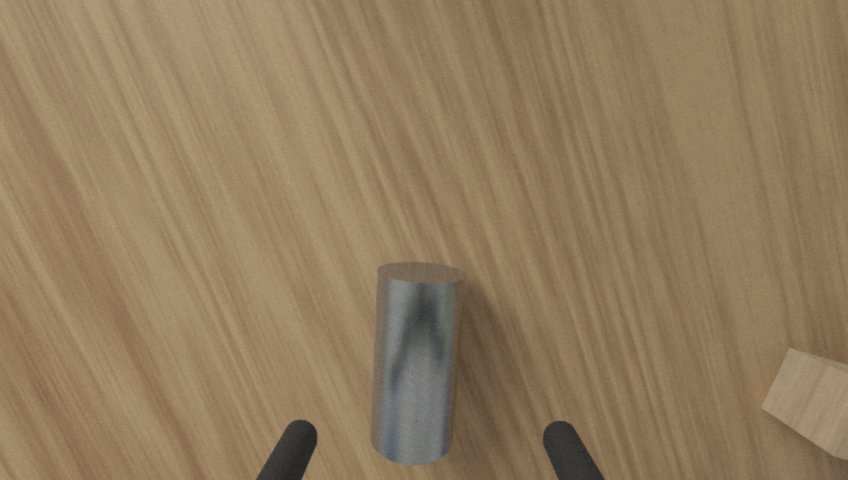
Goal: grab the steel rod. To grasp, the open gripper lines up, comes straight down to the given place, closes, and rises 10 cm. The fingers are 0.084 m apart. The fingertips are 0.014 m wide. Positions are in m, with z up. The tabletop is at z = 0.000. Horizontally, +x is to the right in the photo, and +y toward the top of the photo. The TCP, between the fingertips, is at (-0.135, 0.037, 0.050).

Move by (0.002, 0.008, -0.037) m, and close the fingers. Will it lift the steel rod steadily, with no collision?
Yes

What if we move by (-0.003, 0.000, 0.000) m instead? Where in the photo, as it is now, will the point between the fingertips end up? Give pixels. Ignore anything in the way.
(420, 436)
